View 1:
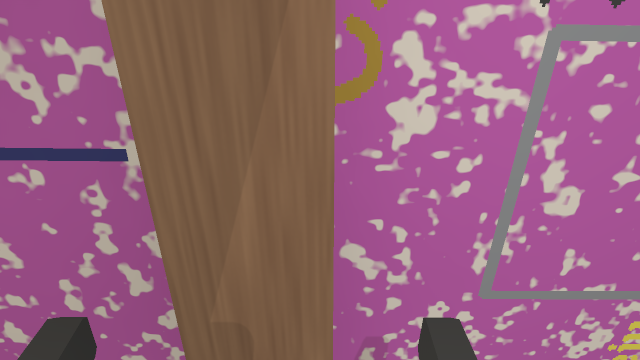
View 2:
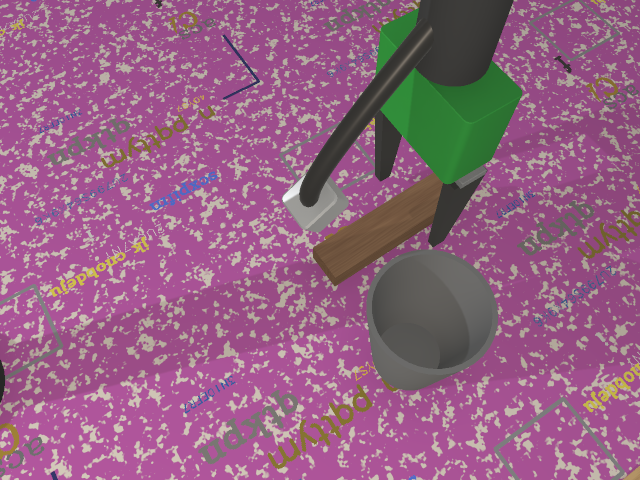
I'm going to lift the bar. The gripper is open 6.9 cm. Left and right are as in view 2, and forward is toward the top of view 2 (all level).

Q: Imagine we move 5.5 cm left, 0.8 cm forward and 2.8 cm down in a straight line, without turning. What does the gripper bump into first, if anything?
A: The bar
